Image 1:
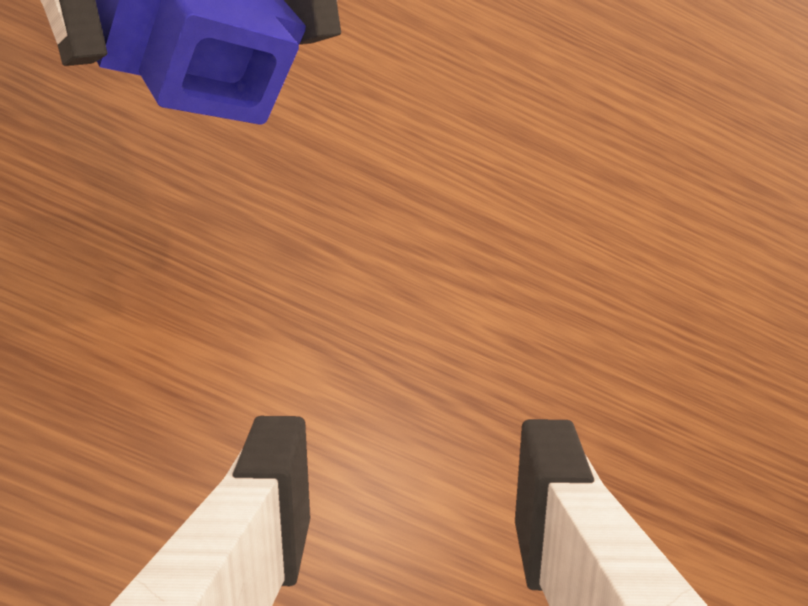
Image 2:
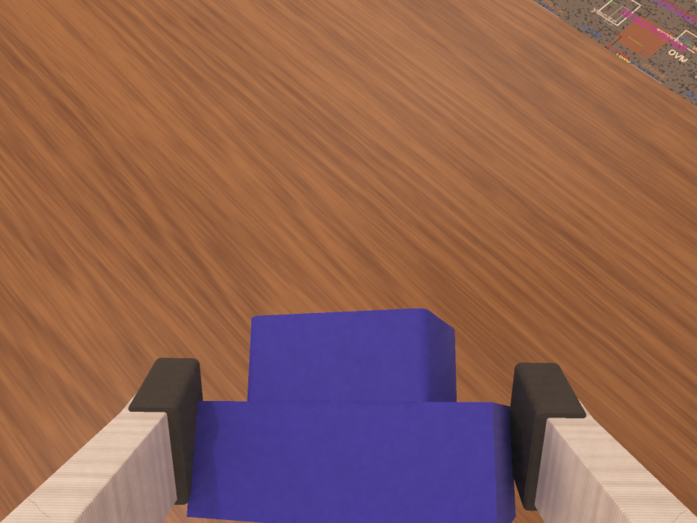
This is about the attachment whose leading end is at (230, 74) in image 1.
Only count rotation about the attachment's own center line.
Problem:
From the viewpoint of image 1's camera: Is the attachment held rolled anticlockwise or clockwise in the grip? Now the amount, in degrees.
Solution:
19° clockwise
